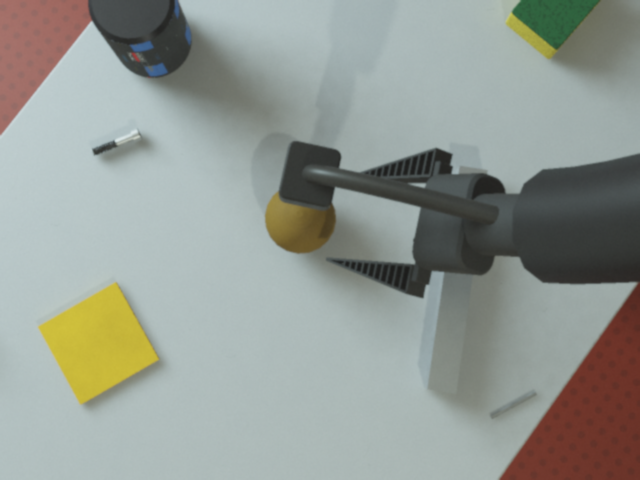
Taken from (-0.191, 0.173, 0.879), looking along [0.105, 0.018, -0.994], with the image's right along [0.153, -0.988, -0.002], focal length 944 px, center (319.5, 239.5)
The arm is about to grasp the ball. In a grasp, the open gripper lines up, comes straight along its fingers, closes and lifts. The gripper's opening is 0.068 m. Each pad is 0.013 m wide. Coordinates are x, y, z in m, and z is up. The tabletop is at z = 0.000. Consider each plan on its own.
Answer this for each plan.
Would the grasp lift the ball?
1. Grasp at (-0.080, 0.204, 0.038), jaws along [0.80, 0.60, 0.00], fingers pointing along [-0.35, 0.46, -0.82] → Yes.
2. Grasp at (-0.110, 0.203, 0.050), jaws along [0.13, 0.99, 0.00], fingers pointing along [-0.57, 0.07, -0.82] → No.
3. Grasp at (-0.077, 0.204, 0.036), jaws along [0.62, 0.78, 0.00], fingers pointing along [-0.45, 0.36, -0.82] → Yes.
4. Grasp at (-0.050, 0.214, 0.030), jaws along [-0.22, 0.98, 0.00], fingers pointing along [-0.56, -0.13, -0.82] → No.
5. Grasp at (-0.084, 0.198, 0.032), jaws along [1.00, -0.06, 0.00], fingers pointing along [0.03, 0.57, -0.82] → Yes.
